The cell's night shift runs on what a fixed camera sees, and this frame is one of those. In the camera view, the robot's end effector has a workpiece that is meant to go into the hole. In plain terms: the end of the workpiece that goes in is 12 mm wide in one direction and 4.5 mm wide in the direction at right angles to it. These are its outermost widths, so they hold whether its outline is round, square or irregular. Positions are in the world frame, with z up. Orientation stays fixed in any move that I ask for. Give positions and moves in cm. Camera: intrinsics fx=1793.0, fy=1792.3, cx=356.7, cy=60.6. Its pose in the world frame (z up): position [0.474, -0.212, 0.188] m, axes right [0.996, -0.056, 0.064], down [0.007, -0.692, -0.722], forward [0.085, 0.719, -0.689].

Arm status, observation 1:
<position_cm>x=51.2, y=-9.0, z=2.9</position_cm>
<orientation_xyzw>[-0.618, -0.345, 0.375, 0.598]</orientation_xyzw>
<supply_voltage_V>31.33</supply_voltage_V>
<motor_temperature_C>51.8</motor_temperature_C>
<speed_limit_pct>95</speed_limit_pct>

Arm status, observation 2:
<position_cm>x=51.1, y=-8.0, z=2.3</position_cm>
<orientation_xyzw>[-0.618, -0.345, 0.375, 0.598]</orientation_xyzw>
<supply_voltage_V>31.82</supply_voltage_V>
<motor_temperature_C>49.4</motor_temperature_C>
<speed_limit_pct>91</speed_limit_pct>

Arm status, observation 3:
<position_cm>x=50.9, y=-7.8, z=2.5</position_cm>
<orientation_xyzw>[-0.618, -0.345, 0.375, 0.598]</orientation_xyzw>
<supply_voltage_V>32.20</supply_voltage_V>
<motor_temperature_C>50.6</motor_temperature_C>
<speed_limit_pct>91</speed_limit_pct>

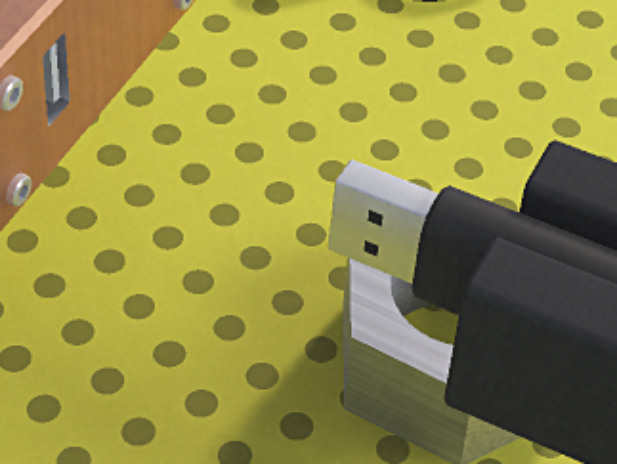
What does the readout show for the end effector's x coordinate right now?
50.9 cm

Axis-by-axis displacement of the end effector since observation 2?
x=-0.2, y=0.2, z=0.2
